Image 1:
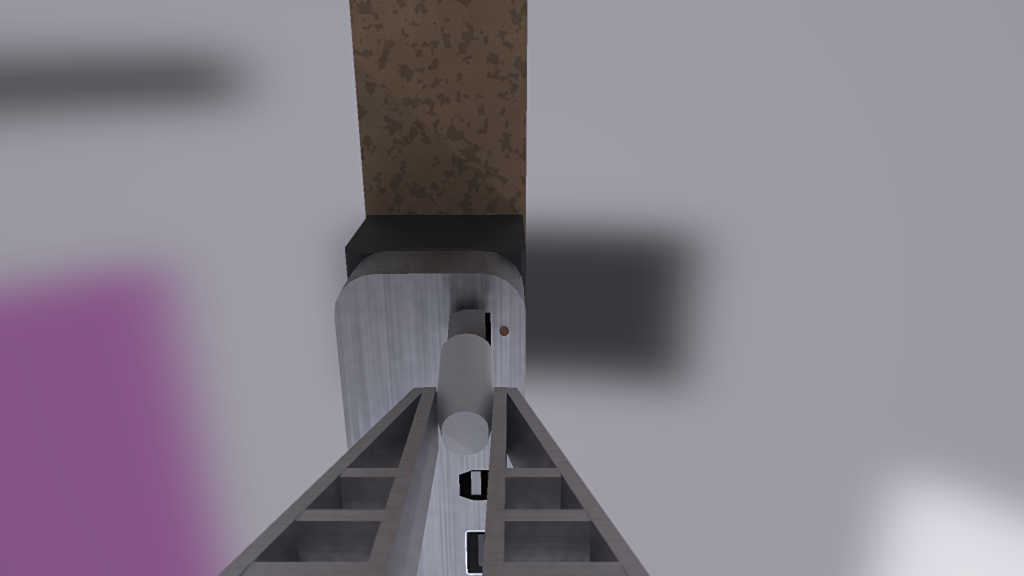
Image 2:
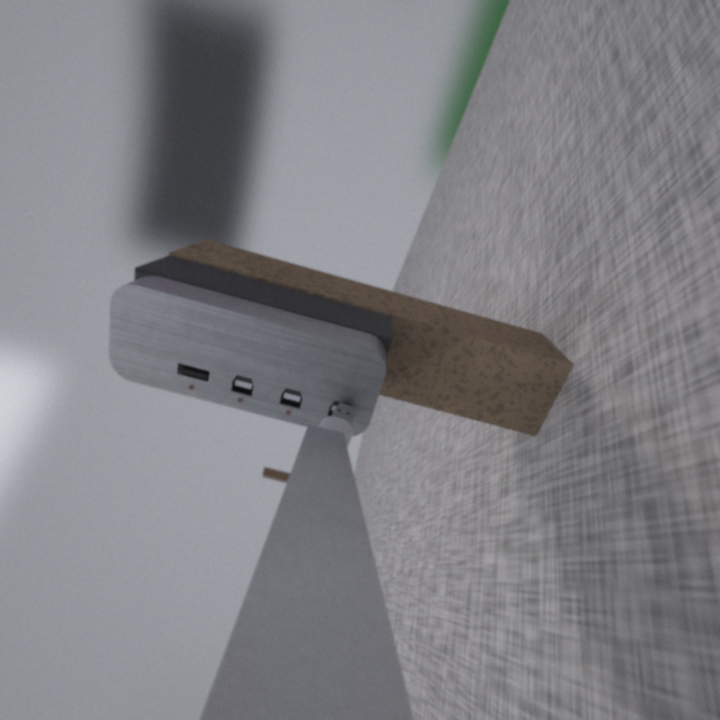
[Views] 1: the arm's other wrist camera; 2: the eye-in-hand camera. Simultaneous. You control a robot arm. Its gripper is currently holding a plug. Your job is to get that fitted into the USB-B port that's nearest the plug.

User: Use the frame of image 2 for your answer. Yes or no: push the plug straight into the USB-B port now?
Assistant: No. Tilt the plug's back end 9° to the right, pivoting on its tip. Move the plug 2.1 mm to the left and 0.8 mm further from the camera. Then push it straight in.

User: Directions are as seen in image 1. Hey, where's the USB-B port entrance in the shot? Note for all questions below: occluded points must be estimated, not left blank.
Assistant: (472, 331)

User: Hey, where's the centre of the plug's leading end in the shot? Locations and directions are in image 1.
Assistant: (467, 325)

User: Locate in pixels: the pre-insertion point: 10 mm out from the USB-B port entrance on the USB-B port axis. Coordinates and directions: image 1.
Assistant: (470, 352)

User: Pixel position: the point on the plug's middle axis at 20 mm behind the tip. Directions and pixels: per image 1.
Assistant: (466, 384)

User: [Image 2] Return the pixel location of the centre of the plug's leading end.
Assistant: (344, 412)

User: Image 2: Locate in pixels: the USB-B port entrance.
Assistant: (339, 410)

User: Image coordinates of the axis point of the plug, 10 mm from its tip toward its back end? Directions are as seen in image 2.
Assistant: (338, 425)

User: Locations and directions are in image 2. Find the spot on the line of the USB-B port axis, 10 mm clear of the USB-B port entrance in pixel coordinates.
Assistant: (337, 424)

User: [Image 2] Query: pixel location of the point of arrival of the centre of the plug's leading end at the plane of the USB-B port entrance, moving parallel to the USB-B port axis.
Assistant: (345, 410)

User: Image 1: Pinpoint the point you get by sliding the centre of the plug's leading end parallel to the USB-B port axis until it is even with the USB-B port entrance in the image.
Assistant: (467, 322)

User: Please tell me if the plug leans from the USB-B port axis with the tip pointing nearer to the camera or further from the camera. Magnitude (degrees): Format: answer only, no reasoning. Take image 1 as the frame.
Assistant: 8° nearer

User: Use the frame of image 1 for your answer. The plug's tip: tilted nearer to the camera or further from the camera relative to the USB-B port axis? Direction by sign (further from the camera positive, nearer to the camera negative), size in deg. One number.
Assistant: -8
